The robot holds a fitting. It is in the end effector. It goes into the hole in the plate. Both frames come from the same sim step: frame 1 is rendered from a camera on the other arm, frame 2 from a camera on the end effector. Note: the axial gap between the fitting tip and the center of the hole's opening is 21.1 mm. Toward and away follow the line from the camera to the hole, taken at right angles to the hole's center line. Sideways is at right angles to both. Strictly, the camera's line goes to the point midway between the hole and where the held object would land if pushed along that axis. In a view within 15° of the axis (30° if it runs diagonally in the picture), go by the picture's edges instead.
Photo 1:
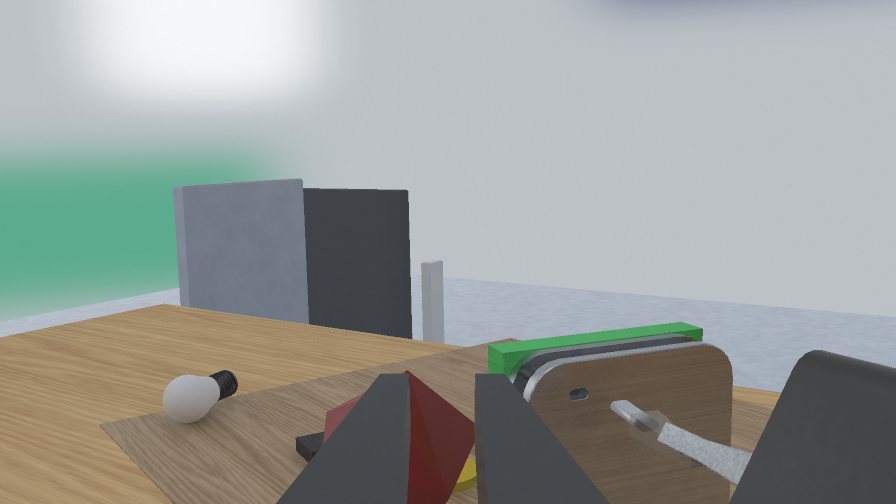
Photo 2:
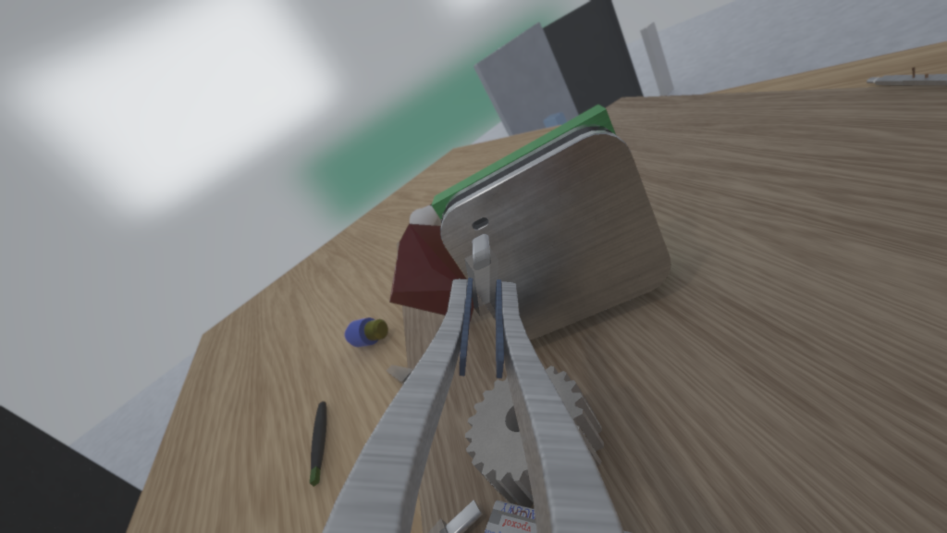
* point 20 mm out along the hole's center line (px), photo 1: [612, 412]
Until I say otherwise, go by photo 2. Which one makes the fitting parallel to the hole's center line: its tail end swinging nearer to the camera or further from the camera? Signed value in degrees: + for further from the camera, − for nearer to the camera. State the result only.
-5
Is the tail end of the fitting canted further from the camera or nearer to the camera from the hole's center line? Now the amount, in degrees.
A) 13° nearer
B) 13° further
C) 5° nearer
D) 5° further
D
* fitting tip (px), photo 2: [480, 239]
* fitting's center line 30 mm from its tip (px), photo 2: [483, 290]
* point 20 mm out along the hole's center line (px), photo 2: [479, 245]
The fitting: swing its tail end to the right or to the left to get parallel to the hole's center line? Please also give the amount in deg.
left, 3°
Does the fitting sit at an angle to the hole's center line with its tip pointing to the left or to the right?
left
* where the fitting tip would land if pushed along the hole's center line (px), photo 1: [583, 386]
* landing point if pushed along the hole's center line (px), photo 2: [480, 216]
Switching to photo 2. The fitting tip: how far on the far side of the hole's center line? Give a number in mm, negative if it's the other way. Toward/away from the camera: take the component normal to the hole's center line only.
-3
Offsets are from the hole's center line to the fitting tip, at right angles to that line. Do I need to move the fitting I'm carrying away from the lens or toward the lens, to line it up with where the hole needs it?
I need to move it away from the lens.
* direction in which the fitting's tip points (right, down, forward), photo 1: [-0.35, -0.22, 0.91]
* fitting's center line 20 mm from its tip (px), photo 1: [656, 431]
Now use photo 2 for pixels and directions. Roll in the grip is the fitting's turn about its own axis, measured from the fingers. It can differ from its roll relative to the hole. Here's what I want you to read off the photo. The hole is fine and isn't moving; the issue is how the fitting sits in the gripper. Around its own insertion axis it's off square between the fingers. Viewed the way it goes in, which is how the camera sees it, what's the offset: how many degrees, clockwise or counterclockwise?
32 degrees counterclockwise
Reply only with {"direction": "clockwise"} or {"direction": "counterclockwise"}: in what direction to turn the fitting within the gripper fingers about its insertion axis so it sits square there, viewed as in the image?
{"direction": "clockwise"}
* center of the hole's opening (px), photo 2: [480, 223]
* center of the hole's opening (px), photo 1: [579, 394]
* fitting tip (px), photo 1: [618, 404]
